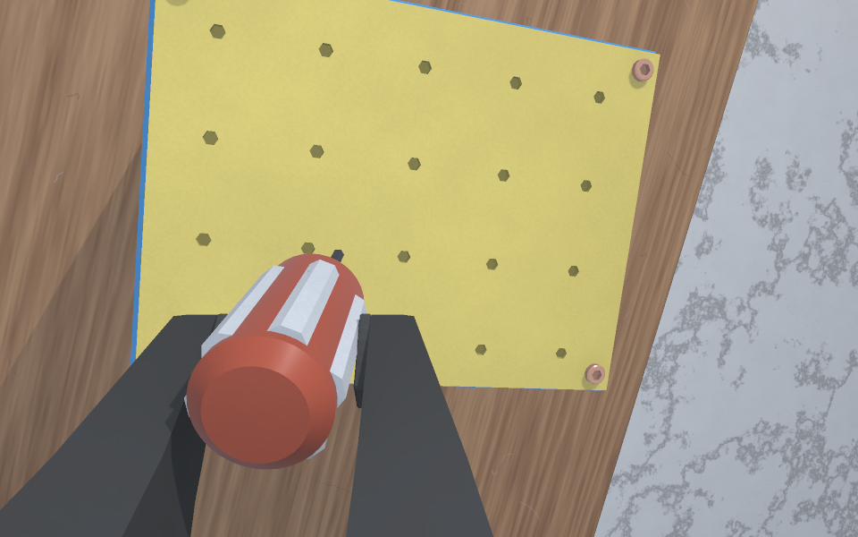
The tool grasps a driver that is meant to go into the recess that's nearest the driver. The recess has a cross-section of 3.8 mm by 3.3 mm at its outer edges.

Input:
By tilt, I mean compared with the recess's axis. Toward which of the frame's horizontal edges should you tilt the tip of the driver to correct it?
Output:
Toward the bottom edge
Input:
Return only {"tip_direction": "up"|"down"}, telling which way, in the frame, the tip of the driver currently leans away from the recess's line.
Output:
{"tip_direction": "up"}
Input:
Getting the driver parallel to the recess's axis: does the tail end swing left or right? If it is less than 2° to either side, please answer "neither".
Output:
Right
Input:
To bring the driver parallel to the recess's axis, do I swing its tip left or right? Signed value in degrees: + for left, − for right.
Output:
14.9
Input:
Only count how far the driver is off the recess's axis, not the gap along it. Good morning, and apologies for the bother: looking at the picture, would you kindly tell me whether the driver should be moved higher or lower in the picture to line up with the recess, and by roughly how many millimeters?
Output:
Higher, by 1.0 mm
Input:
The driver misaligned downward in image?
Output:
Yes
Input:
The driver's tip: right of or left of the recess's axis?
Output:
Right
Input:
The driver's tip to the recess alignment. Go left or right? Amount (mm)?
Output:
7.2 mm left
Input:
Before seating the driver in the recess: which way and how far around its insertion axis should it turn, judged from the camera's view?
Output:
clockwise 7.8°
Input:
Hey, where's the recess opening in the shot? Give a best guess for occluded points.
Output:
(308, 248)
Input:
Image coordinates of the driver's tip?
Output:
(338, 254)
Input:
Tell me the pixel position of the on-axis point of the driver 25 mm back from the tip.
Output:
(323, 284)
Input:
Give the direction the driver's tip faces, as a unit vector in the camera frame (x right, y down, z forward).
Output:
[0.00, -0.29, 0.96]
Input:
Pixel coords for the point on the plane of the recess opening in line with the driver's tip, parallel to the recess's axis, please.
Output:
(335, 251)
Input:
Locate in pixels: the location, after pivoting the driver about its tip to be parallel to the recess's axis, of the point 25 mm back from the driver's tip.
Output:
(352, 269)
